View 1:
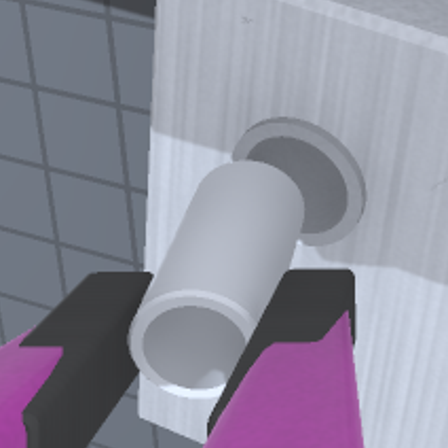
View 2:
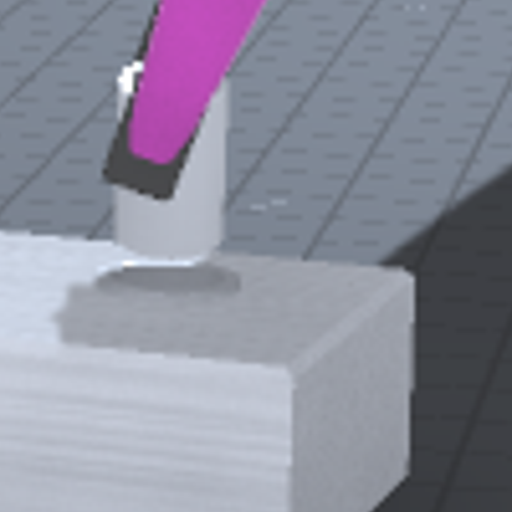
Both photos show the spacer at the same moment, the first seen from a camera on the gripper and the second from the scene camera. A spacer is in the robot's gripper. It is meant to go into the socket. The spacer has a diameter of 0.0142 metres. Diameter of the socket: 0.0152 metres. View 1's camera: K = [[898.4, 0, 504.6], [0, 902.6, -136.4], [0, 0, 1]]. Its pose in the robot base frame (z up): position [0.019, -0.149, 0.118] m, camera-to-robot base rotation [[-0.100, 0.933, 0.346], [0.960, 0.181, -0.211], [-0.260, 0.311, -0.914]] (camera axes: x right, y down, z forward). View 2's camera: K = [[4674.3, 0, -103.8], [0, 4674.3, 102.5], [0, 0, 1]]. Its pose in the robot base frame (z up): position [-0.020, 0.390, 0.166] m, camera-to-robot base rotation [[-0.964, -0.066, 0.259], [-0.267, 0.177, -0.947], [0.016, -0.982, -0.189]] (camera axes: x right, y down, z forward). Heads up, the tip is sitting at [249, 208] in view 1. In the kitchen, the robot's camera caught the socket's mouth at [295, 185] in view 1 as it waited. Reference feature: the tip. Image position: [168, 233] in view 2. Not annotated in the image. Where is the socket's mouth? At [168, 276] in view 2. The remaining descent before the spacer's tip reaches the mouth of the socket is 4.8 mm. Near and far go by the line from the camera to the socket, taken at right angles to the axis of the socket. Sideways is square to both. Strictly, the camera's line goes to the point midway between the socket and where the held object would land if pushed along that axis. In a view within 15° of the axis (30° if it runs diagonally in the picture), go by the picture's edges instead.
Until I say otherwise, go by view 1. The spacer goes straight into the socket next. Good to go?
Not yet. Tilt the spacer's tail end 12.0° left and 10.8° away from the camera, pivoting on its tip. Shift the spacer 3.0 mm right and 2.7 mm toward the camera. Then guide it straight in.
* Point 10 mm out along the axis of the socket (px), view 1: [256, 238]
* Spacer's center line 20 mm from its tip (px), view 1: [202, 330]
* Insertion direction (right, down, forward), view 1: [0.26, -0.31, 0.91]
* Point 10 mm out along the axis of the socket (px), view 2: [170, 201]
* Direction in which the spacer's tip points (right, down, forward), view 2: [0.00, 0.89, 0.45]
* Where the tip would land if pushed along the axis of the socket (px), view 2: [167, 269]
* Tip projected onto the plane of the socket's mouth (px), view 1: [268, 184]
